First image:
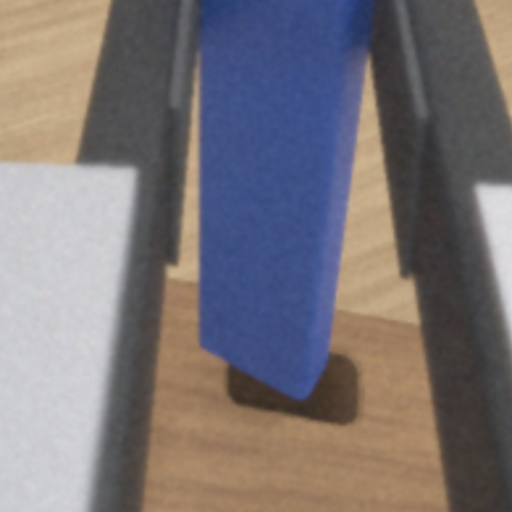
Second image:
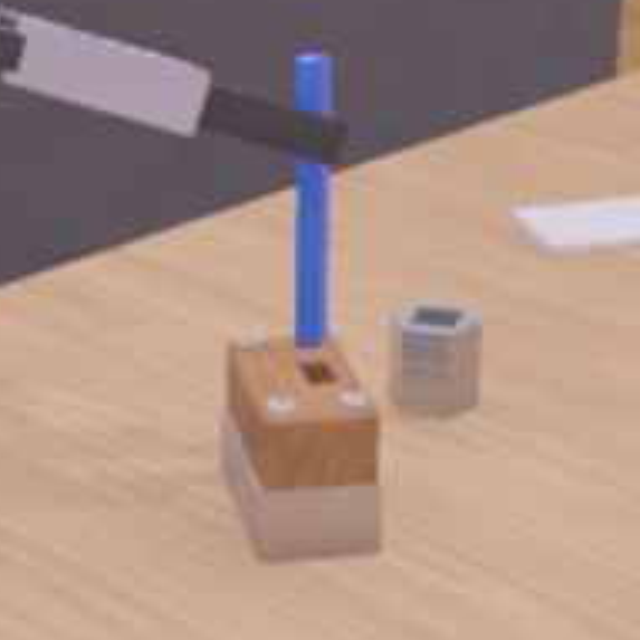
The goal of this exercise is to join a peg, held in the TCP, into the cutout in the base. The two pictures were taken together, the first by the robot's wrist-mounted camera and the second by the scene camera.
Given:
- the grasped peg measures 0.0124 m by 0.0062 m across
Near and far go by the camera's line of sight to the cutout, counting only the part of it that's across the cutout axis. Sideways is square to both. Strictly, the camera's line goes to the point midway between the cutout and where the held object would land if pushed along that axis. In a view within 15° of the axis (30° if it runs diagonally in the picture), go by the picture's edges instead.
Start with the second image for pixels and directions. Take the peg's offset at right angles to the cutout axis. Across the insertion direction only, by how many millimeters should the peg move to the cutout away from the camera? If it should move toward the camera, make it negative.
-5 mm

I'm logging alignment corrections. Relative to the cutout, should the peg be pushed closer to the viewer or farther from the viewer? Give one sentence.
It should be pushed closer to the viewer.

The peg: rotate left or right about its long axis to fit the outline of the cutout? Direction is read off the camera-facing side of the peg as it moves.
right

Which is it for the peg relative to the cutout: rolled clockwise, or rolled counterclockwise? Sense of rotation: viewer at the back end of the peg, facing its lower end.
clockwise

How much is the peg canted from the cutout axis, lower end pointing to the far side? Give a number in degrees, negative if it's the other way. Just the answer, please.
-12

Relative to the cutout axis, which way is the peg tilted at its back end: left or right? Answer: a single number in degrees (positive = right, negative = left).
-1

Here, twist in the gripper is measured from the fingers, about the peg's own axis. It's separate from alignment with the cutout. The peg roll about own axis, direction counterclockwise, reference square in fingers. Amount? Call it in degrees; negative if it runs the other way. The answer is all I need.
-27

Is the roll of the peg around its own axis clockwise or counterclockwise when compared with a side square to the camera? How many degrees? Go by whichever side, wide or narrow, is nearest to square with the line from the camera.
Unclear from this view: somewhere between 31 deg clockwise and 2 deg counterclockwise. A closer look or another angle would help.
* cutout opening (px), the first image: [294, 378]
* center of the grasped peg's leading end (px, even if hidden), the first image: [262, 351]
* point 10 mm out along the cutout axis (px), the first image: [320, 334]
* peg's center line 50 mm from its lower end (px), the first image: [284, 15]
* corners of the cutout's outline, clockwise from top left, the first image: [230, 331], [359, 355], [360, 426], [226, 401]
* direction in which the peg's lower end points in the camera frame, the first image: [0.05, 0.72, 0.69]
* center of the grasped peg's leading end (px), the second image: [312, 344]
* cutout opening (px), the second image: [318, 372]
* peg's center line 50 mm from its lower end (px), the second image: [313, 148]
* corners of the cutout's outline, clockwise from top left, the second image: [297, 363], [328, 360], [339, 382], [309, 384]
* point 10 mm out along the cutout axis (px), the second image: [319, 336]
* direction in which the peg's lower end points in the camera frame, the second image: [0.04, 0.96, 0.27]
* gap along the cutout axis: 6 mm
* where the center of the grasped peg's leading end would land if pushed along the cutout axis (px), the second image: [311, 365]
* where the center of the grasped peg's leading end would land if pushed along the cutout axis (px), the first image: [248, 376]

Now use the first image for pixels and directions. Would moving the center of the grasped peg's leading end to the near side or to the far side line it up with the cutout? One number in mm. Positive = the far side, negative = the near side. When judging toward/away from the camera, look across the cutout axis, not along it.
3
